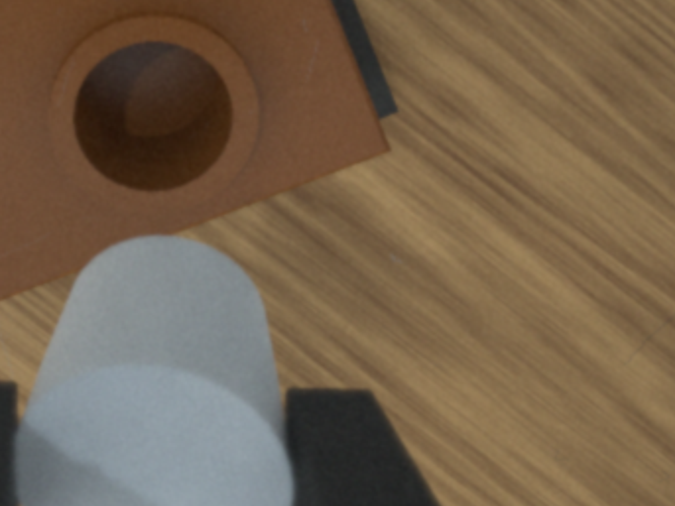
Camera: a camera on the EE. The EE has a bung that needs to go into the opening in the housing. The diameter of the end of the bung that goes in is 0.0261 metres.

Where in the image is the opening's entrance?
(152, 118)
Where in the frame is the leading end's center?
(165, 321)
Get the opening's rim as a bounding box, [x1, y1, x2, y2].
[73, 41, 233, 191]
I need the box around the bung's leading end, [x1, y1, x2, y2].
[68, 235, 265, 402]
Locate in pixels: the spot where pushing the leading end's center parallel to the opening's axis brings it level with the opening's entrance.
(149, 152)
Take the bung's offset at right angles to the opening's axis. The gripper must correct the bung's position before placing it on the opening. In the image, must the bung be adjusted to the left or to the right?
To the right
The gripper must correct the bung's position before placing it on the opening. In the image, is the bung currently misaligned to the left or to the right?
To the left
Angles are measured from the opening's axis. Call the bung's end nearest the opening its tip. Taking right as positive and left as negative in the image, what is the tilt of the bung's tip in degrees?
6.2°
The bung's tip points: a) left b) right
b
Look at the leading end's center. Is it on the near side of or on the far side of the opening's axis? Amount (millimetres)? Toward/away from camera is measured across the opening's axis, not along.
6 mm to the far side
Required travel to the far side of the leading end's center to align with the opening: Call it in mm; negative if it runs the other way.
-6
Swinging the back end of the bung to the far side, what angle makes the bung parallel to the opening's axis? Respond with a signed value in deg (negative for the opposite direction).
-4.8
